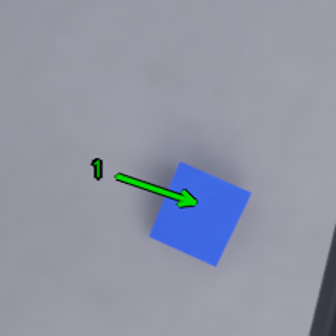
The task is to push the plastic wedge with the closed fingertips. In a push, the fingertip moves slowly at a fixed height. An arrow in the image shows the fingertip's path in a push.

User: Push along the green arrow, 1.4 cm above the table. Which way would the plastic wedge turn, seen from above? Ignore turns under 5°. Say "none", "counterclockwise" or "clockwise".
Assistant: none
